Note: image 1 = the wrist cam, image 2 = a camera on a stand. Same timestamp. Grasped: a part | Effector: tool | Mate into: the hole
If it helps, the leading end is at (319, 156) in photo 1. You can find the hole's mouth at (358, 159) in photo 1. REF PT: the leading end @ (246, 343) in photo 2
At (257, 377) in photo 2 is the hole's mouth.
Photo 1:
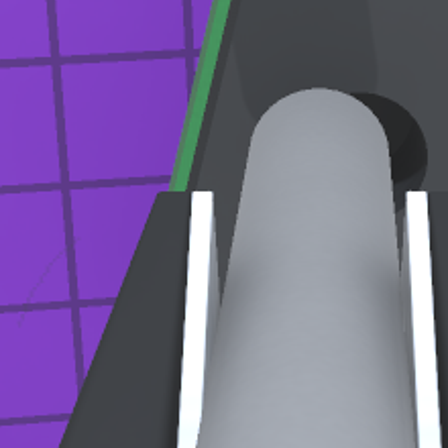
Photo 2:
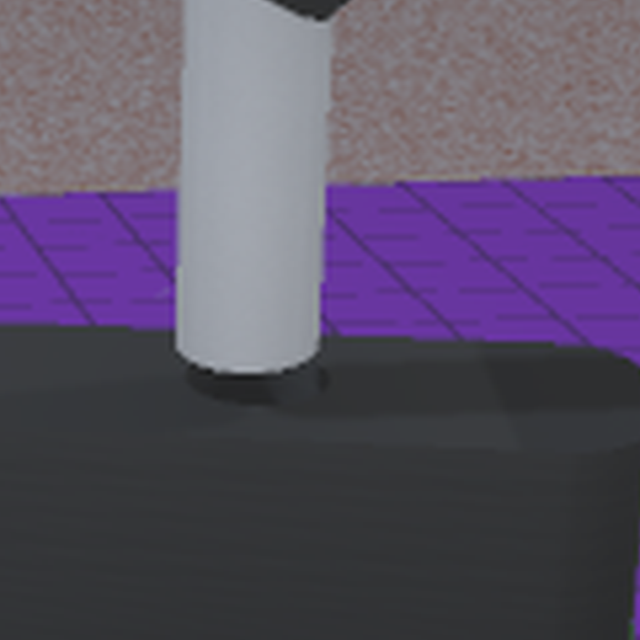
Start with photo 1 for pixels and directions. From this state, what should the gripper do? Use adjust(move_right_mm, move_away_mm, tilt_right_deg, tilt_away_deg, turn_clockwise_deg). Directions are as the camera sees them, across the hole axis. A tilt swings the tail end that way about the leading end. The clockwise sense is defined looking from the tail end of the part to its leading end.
adjust(3.6, 2.5, 2, 2, 0)
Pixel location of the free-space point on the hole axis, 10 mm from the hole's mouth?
(364, 194)
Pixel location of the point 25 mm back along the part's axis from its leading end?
(314, 250)
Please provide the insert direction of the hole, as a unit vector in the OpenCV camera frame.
[-0.03, -0.35, 0.94]
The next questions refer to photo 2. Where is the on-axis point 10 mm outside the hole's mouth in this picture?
(262, 276)
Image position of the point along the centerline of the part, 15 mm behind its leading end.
(252, 190)
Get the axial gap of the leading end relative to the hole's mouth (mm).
5.2
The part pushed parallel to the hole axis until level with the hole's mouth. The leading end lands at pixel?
(243, 395)
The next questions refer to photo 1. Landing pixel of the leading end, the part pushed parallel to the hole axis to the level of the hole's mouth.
(317, 139)
